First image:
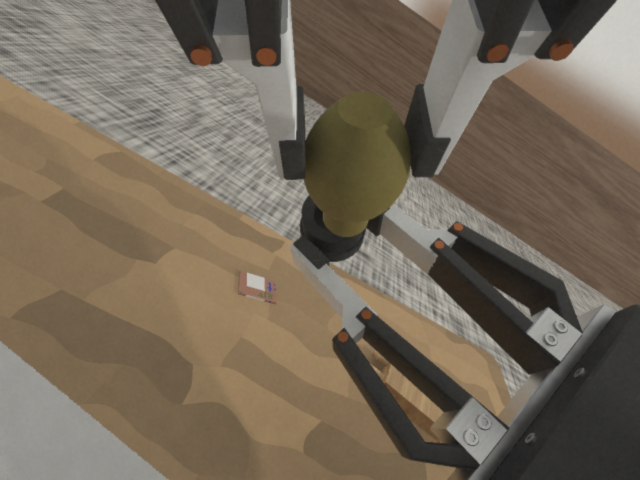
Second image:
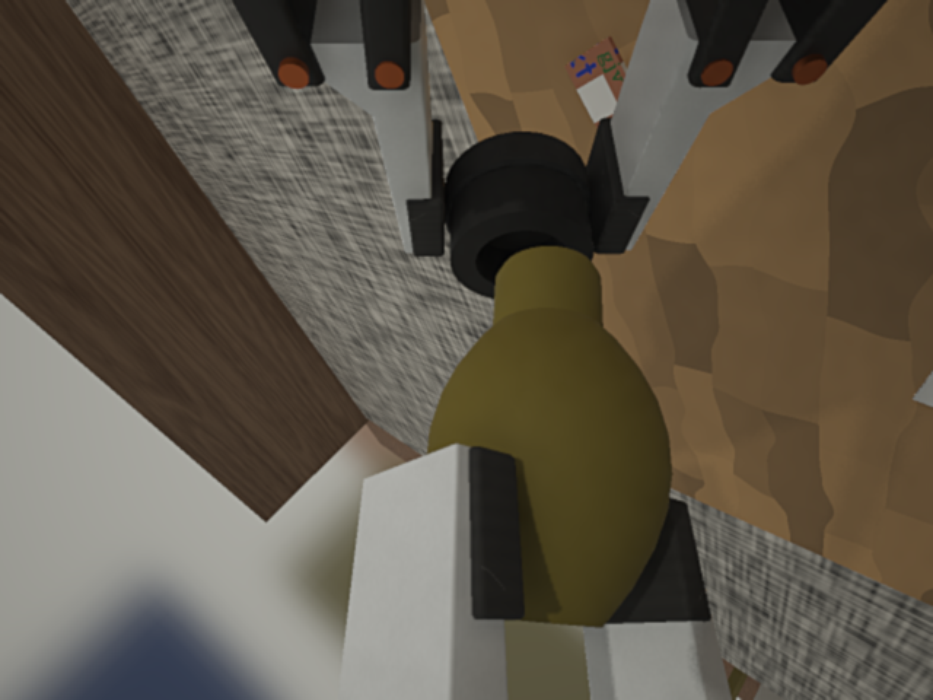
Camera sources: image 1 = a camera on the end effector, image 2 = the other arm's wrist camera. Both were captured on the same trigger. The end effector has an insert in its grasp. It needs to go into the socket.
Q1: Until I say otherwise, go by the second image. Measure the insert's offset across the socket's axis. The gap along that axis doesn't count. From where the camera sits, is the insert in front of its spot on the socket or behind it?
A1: in front

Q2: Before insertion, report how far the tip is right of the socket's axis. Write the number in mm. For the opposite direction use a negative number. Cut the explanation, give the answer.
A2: 6

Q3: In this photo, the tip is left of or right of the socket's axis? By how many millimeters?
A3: Right, 6 mm

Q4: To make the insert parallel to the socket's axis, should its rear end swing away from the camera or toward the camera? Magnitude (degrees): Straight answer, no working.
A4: Toward, 2 deg

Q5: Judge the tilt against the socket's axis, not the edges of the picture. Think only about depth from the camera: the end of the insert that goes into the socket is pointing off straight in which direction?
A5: Toward the camera

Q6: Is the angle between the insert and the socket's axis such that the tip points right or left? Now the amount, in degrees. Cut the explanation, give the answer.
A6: Right, 6 deg
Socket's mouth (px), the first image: (333, 212)
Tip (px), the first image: (345, 219)
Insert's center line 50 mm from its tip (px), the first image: (358, 143)
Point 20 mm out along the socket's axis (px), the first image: (335, 192)
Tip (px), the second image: (547, 274)
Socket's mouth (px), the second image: (521, 261)
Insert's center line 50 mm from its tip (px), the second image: (544, 520)
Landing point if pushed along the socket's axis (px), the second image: (542, 229)
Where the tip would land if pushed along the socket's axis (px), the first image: (343, 231)

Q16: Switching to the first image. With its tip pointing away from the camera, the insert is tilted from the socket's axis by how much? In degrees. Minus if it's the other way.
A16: -6

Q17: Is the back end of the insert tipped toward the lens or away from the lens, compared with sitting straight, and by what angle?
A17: Away from the lens, 6°
